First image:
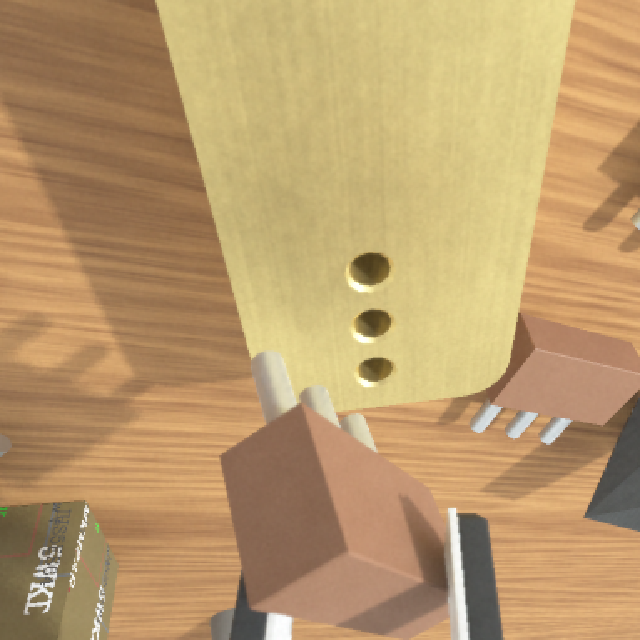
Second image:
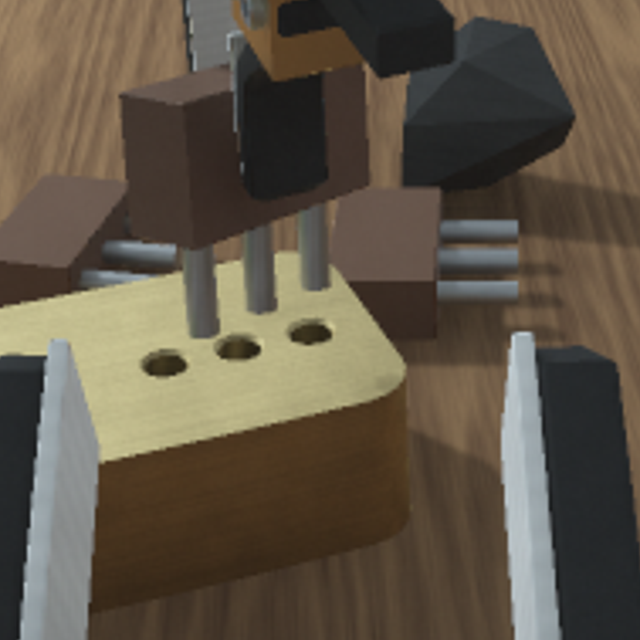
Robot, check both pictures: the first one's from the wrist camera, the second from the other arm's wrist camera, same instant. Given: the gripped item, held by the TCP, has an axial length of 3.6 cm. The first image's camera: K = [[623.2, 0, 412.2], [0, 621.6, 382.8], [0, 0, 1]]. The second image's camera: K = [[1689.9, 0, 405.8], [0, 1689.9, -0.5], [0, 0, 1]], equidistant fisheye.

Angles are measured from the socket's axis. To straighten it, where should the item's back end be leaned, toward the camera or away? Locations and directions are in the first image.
It should be leaned toward the camera.

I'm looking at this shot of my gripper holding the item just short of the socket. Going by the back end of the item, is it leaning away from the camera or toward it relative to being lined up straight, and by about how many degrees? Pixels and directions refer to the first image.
Away from the camera, 3.4°

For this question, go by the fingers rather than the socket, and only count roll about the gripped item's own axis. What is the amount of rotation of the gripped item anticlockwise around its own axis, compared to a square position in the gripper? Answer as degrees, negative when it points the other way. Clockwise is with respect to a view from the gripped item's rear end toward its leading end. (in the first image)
+28.7

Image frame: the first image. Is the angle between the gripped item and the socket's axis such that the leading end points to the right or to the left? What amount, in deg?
left, 10.3°

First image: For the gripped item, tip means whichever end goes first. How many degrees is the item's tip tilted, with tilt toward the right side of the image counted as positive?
-10.3°

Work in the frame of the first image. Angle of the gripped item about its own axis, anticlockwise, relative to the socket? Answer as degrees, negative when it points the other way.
+29.6

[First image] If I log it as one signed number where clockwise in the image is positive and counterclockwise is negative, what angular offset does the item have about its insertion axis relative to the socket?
-29.6°

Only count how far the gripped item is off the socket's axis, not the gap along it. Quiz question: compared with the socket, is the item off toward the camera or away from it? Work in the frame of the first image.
Away from it

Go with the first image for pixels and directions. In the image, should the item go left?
No
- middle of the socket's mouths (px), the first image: [373, 326]
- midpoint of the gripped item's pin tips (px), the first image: [313, 394]
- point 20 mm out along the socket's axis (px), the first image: [389, 413]
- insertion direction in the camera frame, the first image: [-0.17, -0.74, 0.65]
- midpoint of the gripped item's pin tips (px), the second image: [261, 308]
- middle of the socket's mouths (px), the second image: [239, 346]
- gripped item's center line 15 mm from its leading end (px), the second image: [255, 212]
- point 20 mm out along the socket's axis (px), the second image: [229, 236]
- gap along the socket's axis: 13 mm
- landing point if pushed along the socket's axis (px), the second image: [267, 382]
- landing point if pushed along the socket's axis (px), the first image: [308, 338]

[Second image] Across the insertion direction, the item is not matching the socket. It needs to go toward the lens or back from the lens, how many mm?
Back from the lens, 11 mm.

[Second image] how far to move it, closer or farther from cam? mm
farther, 11 mm
